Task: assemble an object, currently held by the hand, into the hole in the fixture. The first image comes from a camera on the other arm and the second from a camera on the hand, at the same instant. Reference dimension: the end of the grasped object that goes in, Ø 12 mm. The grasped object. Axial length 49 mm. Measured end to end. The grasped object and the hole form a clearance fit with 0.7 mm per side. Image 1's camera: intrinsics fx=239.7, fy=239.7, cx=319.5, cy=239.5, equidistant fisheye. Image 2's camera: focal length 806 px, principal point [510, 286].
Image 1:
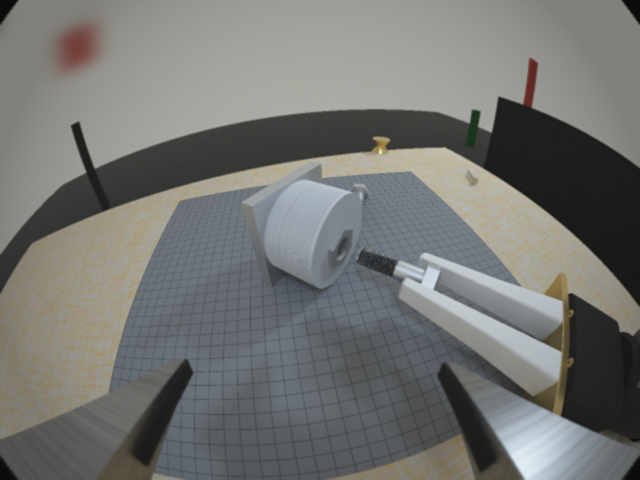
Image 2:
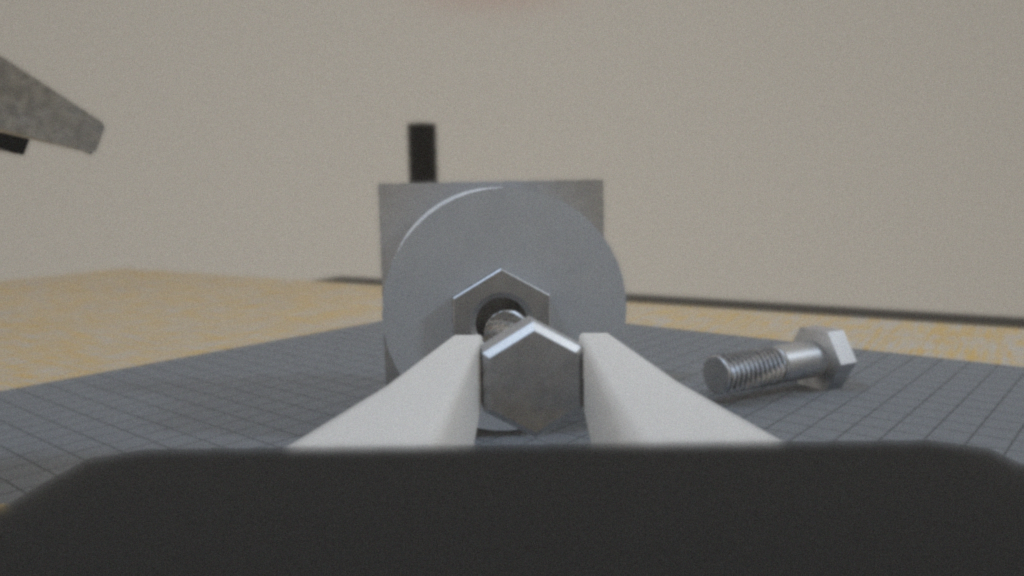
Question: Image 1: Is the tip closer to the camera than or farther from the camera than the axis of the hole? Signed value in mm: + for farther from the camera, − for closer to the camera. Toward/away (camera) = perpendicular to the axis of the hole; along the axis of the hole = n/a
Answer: 0.3

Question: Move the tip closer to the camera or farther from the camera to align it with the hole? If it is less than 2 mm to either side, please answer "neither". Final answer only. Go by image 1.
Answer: neither

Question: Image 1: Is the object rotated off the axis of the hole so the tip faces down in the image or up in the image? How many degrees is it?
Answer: 0 deg

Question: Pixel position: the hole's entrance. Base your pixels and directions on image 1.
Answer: [343, 248]

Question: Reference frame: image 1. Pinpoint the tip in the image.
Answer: [360, 254]

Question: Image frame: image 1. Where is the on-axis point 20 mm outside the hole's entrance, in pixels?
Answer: [372, 259]

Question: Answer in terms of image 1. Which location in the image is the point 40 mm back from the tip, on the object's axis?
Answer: [421, 279]

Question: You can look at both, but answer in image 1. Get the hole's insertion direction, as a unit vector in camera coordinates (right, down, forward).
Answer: [-0.83, -0.33, 0.44]

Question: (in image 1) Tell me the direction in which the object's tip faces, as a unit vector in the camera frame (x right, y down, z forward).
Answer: [-0.83, -0.33, 0.44]

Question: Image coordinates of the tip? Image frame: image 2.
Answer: [507, 333]

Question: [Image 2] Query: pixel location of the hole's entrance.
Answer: [502, 324]

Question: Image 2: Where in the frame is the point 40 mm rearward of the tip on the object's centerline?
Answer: [528, 370]

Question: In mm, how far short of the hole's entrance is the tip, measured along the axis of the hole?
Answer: 11.6 mm

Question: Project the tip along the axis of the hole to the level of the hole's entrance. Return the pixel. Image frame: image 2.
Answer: [503, 325]

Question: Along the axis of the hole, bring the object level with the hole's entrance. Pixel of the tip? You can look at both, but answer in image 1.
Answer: [343, 248]
